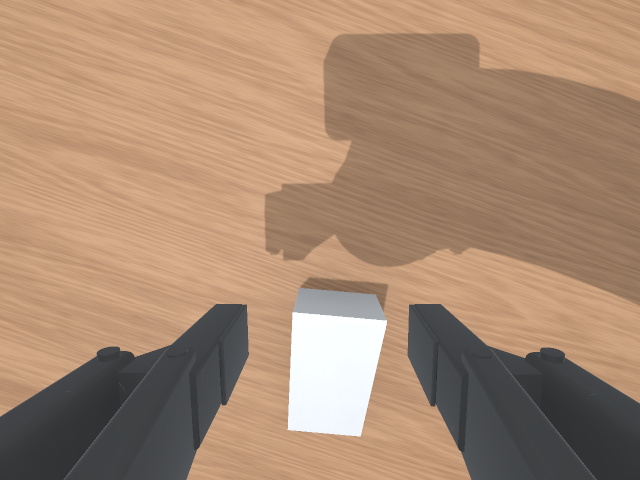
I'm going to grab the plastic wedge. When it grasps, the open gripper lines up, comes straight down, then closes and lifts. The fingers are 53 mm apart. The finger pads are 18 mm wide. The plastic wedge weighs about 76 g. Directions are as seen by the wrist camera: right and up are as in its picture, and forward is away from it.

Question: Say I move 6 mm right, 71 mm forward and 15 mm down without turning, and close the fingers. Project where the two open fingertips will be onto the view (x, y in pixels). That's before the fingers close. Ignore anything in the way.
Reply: (286, 325) and (387, 325)

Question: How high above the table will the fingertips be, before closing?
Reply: 20 mm

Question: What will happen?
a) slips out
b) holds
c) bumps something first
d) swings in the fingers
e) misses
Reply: b

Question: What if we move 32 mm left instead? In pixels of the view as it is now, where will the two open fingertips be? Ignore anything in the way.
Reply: (152, 330) and (311, 330)

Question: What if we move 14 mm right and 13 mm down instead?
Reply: (290, 369) and (450, 370)

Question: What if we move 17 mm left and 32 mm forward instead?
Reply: (221, 311) and (347, 311)

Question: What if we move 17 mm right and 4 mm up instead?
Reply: (299, 317) and (460, 317)
